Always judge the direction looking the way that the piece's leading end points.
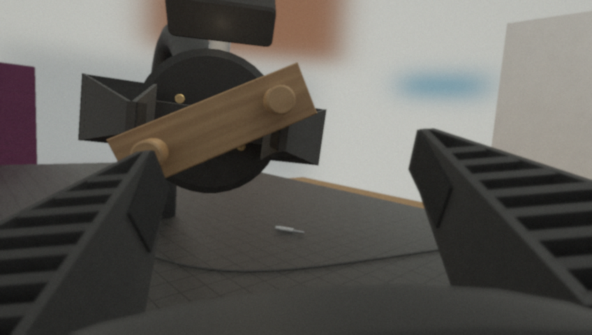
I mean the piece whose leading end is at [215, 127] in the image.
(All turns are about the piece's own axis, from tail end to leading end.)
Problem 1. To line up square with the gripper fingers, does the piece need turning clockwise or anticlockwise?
Anticlockwise

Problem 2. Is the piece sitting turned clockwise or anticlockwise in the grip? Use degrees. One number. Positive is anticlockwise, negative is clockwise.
-30
